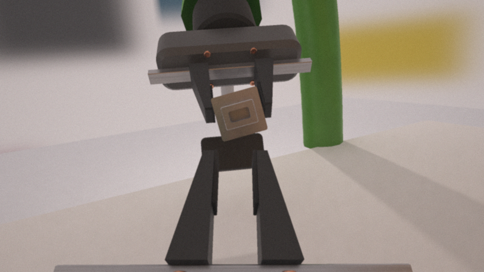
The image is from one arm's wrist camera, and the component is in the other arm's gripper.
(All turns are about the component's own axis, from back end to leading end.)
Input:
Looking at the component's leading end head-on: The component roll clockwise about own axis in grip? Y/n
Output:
No
